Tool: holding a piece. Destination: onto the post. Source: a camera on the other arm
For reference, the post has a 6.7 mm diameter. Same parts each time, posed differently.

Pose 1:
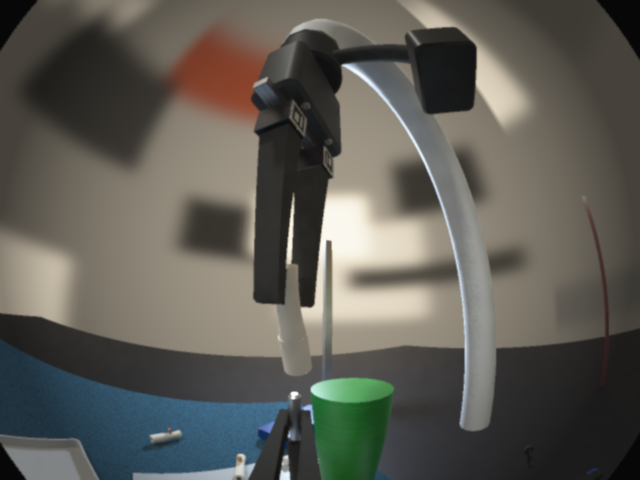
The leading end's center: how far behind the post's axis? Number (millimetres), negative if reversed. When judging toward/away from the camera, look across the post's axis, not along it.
0.8

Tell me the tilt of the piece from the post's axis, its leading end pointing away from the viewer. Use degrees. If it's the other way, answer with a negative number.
16

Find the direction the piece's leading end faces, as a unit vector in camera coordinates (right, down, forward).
[0.10, 0.99, 0.10]

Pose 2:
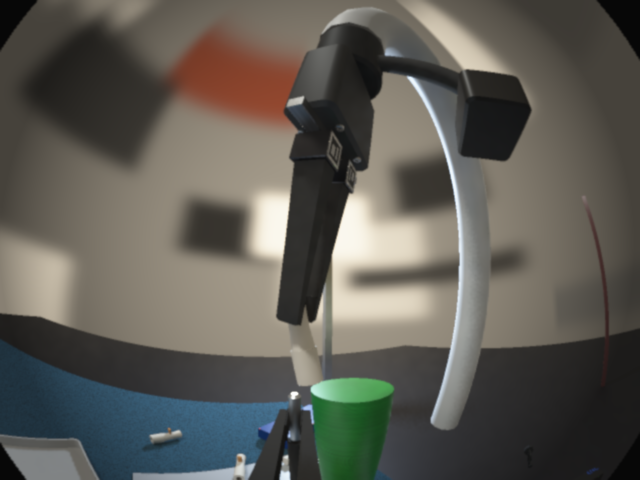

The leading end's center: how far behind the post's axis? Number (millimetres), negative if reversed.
7.1

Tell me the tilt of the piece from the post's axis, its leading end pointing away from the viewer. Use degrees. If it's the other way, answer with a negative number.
-4

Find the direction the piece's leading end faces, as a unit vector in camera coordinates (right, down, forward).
[0.19, 0.95, -0.25]

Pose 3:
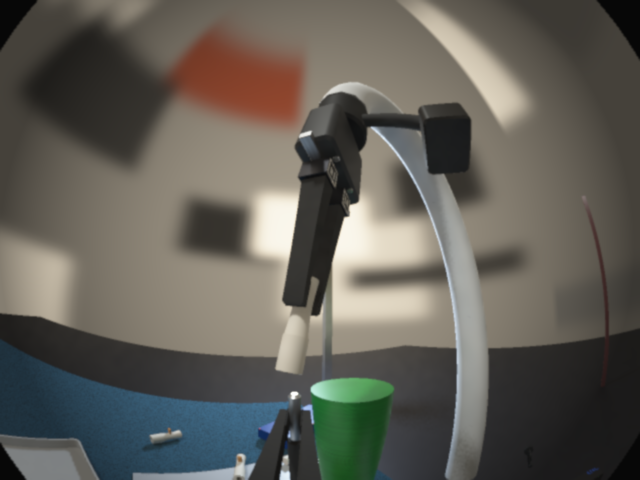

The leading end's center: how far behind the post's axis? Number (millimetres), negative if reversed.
2.1

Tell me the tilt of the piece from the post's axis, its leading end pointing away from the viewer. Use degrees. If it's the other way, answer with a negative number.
-18

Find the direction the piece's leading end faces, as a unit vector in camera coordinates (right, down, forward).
[-0.17, 0.85, -0.49]

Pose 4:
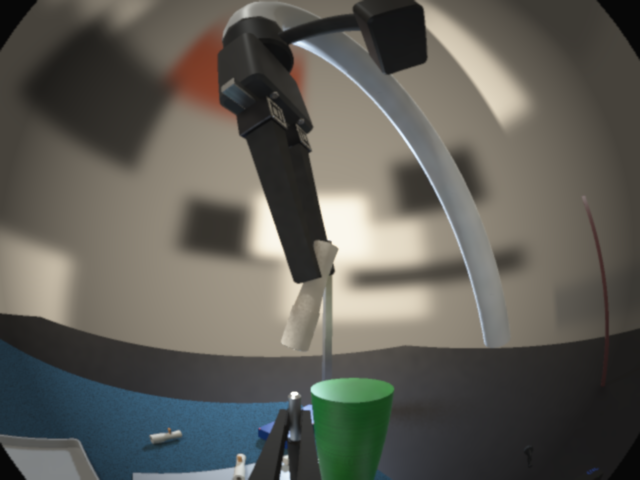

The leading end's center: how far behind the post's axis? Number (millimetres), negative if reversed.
-2.0

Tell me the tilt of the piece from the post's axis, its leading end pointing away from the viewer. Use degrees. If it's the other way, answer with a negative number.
-1

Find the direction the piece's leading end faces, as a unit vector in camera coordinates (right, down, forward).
[-0.30, 0.93, -0.23]

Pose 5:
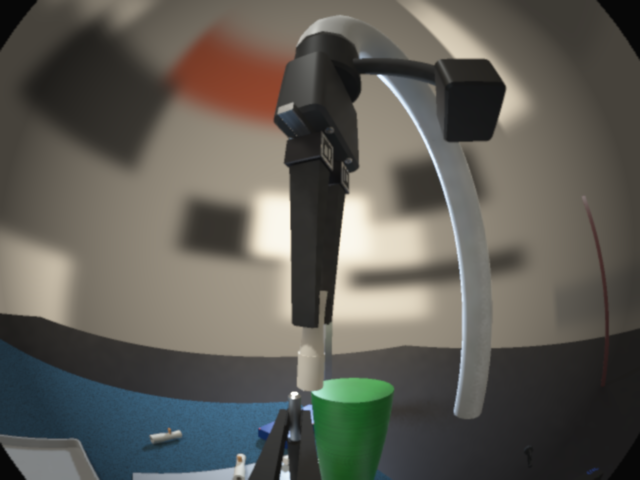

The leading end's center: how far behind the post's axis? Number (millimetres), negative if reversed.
6.0

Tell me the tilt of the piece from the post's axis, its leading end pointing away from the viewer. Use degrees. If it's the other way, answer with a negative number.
0

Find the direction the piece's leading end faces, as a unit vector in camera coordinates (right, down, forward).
[-0.05, 0.98, -0.20]

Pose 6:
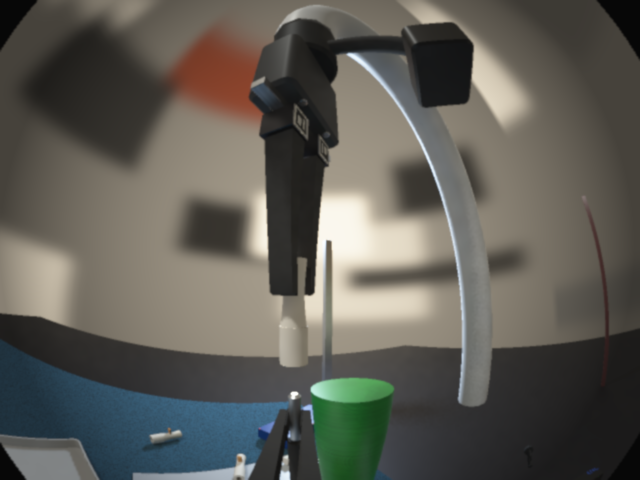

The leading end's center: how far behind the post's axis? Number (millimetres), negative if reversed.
0.0

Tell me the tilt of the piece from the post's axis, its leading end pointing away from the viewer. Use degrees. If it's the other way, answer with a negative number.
0

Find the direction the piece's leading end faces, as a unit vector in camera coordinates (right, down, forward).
[0.00, 0.98, -0.19]

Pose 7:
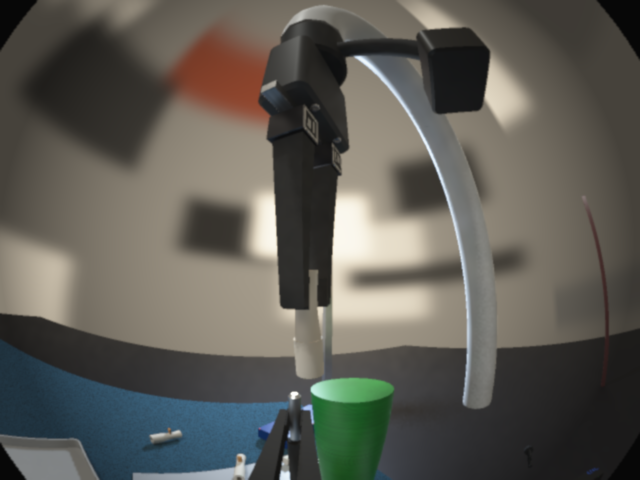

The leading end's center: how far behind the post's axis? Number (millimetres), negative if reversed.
0.7

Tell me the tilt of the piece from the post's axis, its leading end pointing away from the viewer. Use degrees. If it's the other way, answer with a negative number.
6

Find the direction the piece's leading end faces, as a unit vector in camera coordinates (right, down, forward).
[0.05, 1.00, -0.08]

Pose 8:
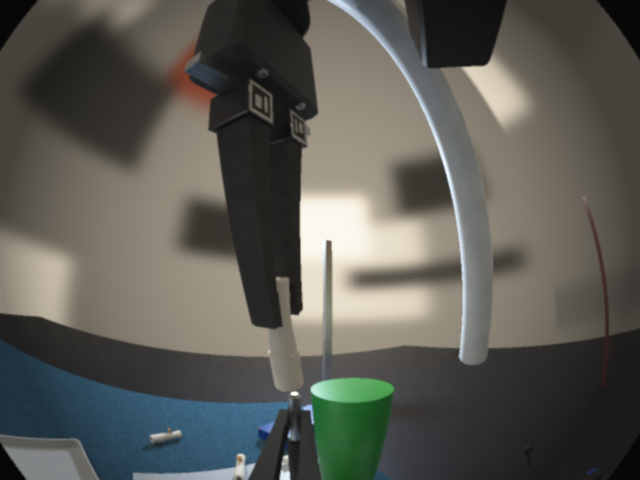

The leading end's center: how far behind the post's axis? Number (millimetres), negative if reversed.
-3.9

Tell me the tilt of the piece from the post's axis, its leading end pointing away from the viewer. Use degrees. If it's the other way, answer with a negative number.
13

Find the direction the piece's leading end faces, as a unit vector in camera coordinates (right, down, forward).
[0.09, 0.99, 0.04]
